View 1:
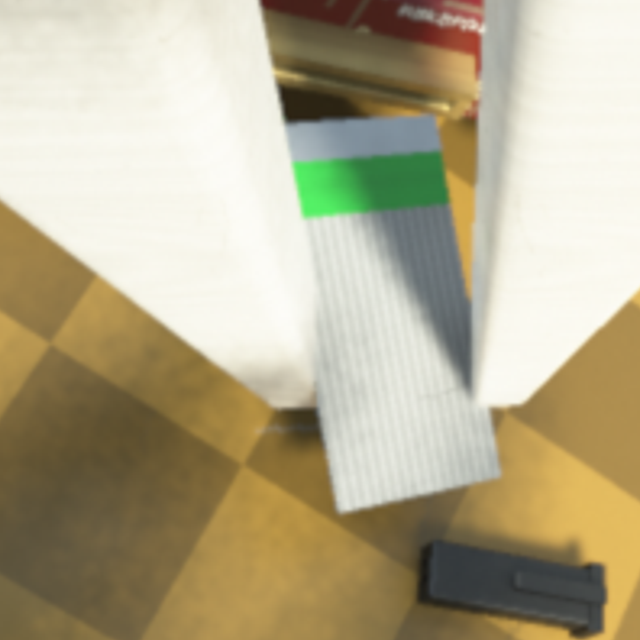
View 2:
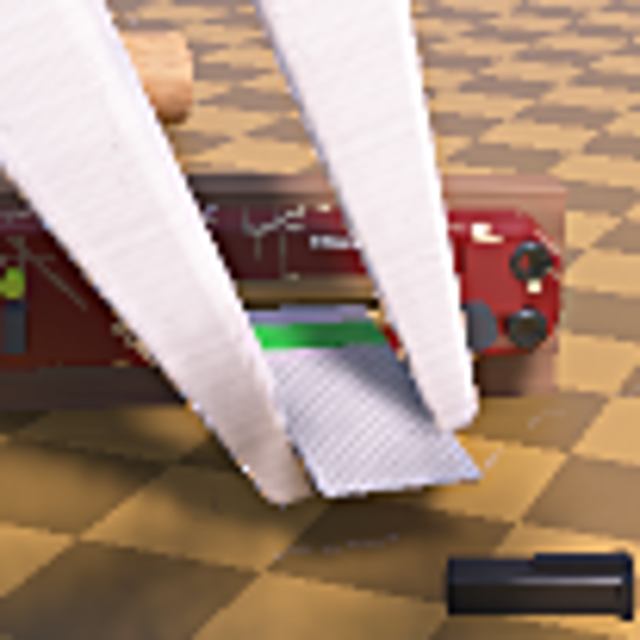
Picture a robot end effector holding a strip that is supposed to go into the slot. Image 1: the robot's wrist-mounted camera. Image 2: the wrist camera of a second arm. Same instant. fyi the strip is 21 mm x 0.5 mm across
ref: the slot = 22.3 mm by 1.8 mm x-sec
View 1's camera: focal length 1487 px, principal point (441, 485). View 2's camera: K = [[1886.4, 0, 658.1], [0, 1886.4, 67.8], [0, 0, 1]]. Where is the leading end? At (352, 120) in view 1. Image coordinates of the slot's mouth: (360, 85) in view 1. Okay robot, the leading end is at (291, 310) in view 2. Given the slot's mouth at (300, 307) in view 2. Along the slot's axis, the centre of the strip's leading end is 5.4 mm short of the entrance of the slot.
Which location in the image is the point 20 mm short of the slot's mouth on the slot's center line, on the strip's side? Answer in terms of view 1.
(363, 252)
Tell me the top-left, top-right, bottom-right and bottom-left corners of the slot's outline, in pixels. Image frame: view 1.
(265, 61), (455, 101), (449, 108), (260, 69)
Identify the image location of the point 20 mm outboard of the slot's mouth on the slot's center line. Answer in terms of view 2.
(311, 357)
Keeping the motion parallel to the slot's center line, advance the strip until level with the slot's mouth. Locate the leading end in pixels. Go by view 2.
(289, 297)
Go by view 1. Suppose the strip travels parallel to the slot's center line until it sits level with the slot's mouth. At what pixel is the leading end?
(351, 75)
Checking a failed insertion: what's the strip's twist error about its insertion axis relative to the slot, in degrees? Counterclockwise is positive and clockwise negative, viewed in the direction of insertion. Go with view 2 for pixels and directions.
-5.9°
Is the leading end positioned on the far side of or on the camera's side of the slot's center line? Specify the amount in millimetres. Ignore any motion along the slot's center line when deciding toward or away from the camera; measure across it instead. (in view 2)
camera's side, 1.9 mm
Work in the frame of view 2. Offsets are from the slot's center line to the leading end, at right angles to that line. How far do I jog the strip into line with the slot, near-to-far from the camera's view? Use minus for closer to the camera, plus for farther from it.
+1.9 mm
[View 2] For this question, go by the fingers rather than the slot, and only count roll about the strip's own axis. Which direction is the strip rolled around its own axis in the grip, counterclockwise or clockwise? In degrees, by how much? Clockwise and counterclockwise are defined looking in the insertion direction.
clockwise, 31.8°
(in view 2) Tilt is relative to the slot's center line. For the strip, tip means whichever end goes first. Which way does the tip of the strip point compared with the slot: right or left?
Left
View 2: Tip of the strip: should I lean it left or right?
Right.
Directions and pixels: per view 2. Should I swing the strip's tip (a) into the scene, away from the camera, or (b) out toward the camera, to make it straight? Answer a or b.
a
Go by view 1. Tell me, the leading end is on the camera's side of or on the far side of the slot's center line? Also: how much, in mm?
camera's side, 2.0 mm
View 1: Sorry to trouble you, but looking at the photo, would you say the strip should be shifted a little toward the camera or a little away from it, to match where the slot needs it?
away
